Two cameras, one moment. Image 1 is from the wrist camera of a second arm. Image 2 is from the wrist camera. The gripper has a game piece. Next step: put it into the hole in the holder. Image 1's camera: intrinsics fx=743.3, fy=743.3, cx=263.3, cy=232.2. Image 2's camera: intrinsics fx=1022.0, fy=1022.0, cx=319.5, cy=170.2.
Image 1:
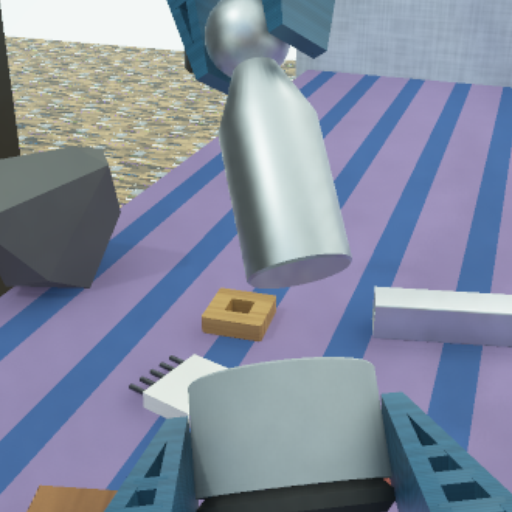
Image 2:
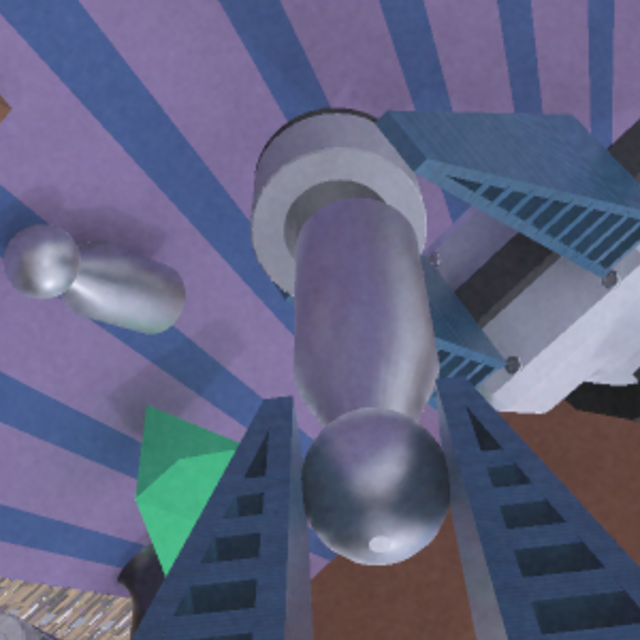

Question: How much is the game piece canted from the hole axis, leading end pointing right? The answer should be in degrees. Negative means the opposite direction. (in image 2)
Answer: 1
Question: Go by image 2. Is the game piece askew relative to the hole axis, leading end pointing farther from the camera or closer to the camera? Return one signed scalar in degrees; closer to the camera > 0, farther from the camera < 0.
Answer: 6
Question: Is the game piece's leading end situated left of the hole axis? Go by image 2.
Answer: no
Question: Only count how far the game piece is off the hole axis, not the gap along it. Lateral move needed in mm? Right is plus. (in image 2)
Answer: -2.8 mm
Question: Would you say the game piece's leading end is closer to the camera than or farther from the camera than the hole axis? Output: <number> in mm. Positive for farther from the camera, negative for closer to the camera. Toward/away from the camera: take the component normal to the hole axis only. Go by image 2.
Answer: -5.7
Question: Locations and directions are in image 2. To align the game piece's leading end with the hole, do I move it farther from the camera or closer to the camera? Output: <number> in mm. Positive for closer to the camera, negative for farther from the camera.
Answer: -5.7
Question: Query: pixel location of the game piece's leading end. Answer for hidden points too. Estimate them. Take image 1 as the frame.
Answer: (300, 273)
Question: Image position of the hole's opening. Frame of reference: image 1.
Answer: (281, 377)
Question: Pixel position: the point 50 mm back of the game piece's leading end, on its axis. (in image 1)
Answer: (249, 45)
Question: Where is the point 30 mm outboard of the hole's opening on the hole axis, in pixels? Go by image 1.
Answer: (262, 220)
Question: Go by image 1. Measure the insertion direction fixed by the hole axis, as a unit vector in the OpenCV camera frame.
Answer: [0.11, 0.93, -0.35]
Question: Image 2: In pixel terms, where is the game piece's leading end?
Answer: (356, 249)
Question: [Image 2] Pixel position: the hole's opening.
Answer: (338, 230)
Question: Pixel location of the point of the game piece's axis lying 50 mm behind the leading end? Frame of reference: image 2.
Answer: (374, 471)
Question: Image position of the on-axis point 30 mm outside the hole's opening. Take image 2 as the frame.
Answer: (346, 313)
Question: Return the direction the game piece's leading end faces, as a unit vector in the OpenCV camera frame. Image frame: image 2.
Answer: [-0.01, -0.48, 0.88]
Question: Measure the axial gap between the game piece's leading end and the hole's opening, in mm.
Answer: 19.3 mm
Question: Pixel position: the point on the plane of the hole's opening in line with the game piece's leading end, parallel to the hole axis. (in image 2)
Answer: (350, 201)
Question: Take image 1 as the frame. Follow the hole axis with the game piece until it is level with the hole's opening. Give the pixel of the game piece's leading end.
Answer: (313, 375)
